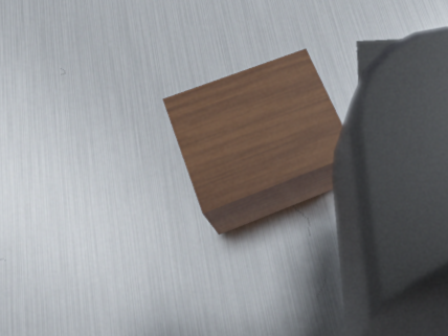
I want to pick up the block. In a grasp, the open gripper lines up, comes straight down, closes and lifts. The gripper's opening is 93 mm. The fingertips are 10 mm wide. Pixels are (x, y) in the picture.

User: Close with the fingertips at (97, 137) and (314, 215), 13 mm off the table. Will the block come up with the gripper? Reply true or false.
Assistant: false
